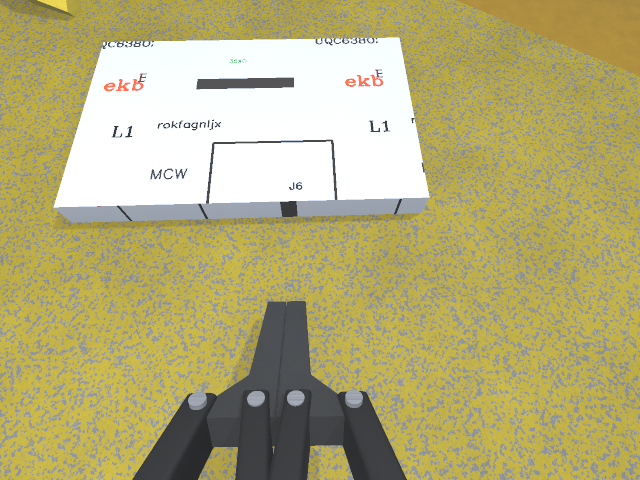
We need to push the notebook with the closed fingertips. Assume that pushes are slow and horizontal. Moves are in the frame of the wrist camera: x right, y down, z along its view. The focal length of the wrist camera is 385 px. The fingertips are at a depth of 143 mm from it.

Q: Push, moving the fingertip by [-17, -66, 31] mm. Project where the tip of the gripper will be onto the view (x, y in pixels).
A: [256, 154]

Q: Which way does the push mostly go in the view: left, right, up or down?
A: up

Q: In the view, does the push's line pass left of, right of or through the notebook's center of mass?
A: Through it

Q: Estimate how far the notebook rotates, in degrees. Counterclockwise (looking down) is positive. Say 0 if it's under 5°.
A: 0

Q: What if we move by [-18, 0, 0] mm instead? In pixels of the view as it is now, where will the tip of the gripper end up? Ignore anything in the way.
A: [238, 314]

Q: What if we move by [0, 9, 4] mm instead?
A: [288, 334]

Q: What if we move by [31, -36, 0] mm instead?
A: [371, 216]

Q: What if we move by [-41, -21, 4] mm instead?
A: [180, 256]
